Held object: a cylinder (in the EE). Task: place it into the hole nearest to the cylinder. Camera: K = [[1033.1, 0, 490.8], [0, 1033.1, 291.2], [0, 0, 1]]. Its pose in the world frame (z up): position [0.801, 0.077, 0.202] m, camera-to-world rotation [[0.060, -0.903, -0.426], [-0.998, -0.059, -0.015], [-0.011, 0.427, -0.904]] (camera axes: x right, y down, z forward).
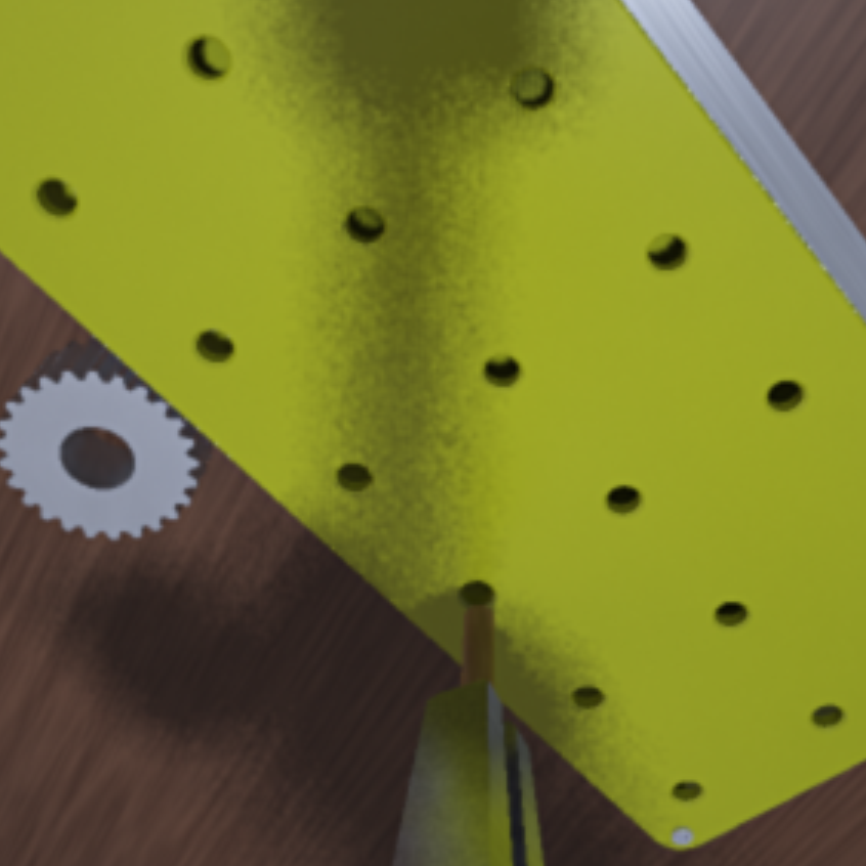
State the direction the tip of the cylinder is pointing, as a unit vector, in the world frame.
[-0.04, 0.00, -1.00]

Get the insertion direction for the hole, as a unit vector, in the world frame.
[0.00, 0.00, -1.00]

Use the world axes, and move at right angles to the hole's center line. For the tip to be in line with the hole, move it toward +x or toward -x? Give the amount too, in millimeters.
+x, 1 mm

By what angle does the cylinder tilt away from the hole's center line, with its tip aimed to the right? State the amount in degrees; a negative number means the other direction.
0

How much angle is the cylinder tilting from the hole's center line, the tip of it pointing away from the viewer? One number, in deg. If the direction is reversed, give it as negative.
2

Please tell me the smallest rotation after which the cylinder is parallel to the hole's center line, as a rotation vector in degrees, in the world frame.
[0, -2, 0]
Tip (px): [479, 617]
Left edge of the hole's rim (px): [461, 595]
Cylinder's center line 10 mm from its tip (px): [478, 660]
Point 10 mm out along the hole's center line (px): [476, 638]
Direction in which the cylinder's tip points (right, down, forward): [0.01, -0.39, 0.92]
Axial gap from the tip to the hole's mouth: 4 mm
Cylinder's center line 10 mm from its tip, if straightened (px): [478, 661]
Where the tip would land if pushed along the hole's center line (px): [480, 599]
